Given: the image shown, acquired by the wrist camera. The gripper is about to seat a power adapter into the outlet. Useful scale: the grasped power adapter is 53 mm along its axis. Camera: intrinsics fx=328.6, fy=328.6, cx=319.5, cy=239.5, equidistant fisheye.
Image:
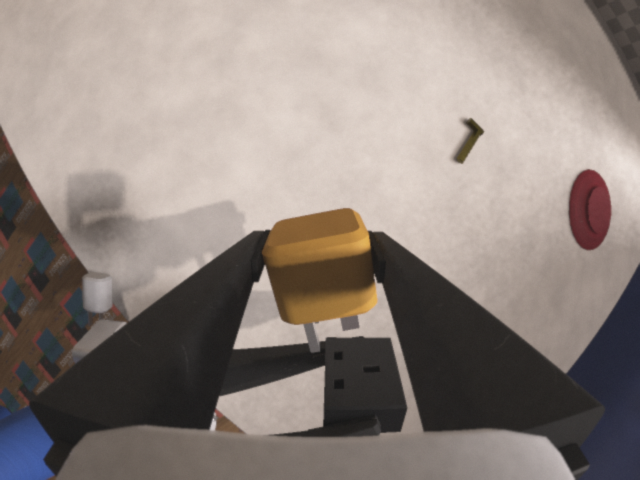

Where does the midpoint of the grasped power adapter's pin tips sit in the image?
[335, 330]

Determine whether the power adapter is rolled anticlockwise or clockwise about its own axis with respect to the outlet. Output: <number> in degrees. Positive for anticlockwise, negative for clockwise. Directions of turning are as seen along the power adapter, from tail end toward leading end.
3

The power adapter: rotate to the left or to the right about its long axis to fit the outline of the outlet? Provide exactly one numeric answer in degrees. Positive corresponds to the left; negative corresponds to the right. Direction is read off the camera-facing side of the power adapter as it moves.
3

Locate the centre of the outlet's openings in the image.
[357, 368]

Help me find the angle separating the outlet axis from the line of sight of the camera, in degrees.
48

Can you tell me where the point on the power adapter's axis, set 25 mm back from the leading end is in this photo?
[325, 285]

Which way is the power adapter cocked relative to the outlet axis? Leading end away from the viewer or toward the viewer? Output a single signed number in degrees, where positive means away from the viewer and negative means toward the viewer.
2

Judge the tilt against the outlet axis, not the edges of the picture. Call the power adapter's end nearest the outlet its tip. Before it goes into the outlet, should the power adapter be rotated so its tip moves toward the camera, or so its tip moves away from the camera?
It should be rotated so its tip moves toward the camera.

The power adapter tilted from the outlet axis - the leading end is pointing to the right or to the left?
right

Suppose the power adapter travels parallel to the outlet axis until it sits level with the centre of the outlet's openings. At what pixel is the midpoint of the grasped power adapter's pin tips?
[333, 368]

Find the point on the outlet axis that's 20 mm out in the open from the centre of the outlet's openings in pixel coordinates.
[360, 338]

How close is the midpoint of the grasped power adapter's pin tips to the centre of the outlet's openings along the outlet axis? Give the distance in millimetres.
24.8 mm

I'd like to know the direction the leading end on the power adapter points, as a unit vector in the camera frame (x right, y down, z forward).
[0.19, 0.92, 0.35]

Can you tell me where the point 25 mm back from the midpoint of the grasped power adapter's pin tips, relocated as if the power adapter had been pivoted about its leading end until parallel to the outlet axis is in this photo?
[337, 283]
